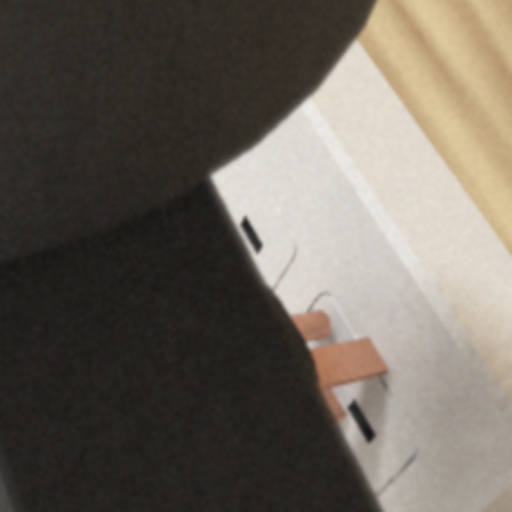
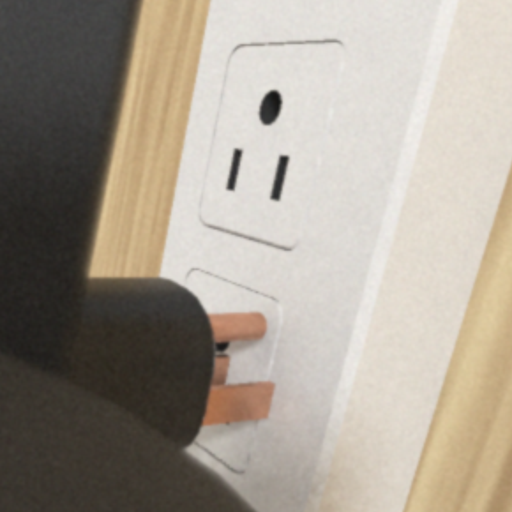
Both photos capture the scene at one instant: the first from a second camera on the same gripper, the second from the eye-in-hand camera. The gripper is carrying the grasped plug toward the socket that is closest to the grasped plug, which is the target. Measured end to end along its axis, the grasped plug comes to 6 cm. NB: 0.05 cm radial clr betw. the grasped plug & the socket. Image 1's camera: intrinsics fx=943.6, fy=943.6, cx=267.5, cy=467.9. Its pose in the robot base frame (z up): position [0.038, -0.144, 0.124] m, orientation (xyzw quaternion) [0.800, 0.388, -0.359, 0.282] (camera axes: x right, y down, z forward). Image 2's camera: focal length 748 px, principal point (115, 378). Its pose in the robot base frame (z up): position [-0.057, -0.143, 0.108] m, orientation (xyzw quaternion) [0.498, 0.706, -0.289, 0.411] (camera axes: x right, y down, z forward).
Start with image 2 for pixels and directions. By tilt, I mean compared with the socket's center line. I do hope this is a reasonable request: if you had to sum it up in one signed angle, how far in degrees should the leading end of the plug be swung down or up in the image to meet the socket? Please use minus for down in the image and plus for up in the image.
-4°

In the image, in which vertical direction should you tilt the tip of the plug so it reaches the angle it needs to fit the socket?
Down

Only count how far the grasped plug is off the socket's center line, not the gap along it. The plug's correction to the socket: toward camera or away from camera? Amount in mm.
Away from camera, 12 mm.

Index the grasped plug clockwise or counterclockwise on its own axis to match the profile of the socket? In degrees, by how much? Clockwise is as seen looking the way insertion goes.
counterclockwise, 3°

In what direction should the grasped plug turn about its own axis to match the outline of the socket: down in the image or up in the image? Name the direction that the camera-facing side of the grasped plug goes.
up

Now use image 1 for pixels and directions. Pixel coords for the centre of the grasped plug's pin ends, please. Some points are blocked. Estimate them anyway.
(340, 353)

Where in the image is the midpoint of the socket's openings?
(328, 418)

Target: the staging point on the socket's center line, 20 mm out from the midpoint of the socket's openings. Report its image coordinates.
(230, 436)

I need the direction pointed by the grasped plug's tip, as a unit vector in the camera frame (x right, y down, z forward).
[0.76, -0.23, 0.61]

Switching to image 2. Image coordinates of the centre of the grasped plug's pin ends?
(253, 357)

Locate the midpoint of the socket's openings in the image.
(214, 366)

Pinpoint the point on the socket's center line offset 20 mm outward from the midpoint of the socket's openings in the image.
(122, 366)

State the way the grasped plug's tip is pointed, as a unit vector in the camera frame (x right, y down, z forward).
[0.88, -0.07, 0.48]

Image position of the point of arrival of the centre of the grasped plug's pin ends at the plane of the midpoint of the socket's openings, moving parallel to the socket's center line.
(256, 357)

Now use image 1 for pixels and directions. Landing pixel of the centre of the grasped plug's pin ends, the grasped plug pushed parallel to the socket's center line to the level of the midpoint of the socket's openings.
(344, 352)

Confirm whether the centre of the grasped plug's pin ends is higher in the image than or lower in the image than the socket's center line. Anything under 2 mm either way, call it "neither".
higher

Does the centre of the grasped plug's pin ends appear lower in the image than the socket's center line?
no
